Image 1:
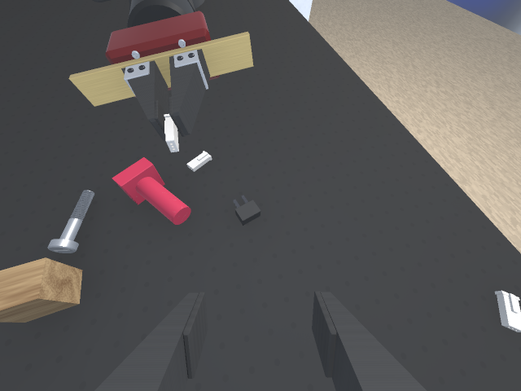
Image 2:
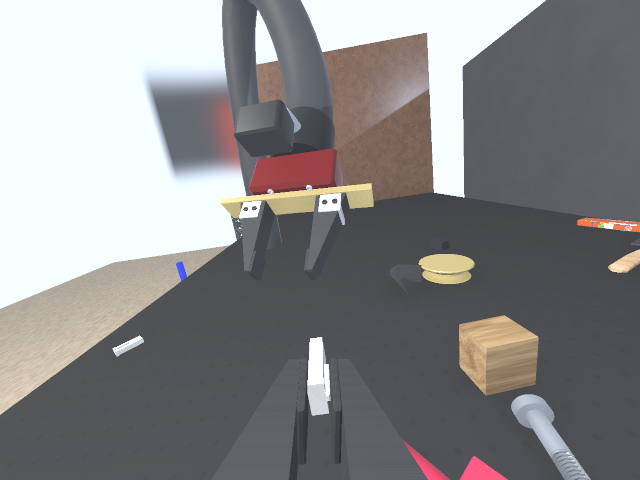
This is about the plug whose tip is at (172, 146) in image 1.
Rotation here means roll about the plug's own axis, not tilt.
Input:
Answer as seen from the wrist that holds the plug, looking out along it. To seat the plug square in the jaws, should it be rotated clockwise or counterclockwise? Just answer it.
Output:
Clockwise
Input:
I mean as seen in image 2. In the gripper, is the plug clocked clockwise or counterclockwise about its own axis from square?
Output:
Counterclockwise
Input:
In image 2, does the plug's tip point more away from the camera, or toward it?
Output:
Away
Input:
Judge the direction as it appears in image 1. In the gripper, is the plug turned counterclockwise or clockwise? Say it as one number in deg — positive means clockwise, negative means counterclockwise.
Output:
9
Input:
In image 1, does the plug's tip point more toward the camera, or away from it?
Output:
Toward
